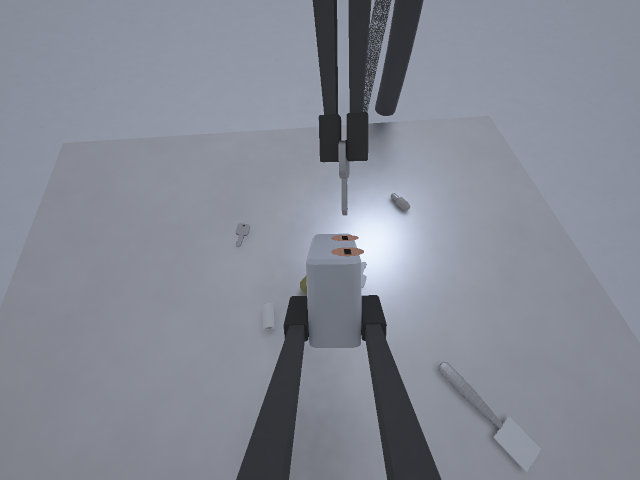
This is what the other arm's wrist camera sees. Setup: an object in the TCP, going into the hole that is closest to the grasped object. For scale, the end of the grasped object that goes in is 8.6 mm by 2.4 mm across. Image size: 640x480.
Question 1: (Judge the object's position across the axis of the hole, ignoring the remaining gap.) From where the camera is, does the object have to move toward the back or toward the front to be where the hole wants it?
front

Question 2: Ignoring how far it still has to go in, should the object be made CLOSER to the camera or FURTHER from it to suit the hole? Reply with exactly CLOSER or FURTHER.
CLOSER
